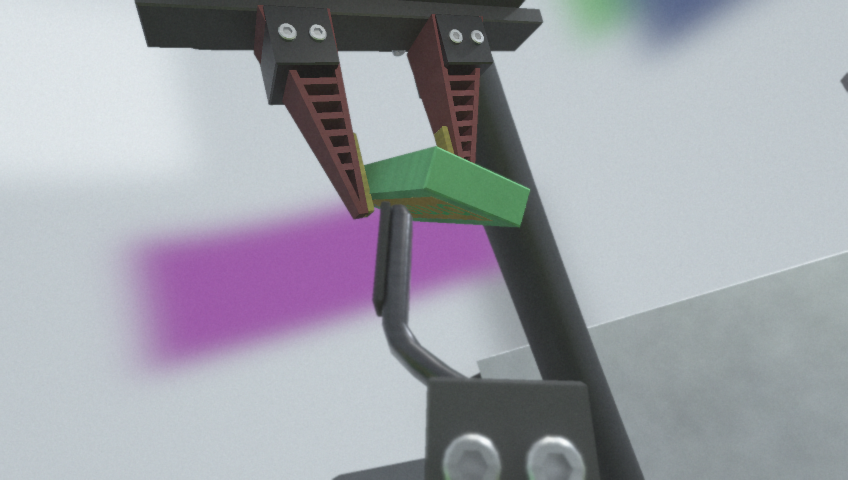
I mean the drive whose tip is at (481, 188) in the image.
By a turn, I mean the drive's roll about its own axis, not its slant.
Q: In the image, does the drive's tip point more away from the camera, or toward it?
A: toward
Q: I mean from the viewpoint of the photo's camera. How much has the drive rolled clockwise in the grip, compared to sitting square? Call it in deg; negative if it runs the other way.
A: 27
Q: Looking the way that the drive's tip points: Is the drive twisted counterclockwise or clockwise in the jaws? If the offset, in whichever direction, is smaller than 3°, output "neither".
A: counterclockwise
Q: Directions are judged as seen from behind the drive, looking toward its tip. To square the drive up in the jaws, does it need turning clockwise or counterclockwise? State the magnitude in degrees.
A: clockwise, 27°
